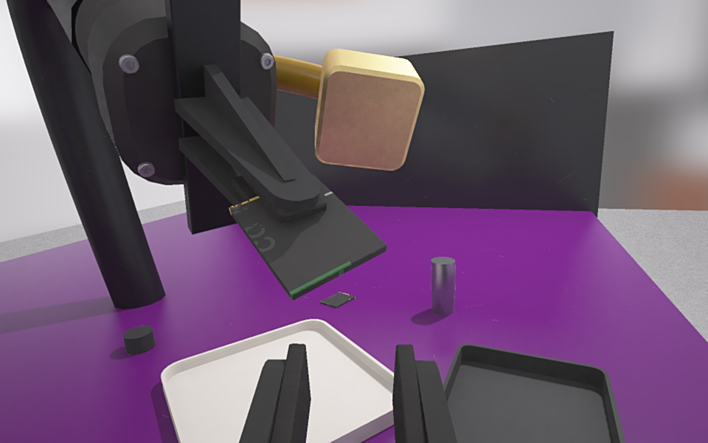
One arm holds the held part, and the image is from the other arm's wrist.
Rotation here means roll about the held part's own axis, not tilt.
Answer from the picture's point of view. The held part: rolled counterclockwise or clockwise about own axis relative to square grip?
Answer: counterclockwise
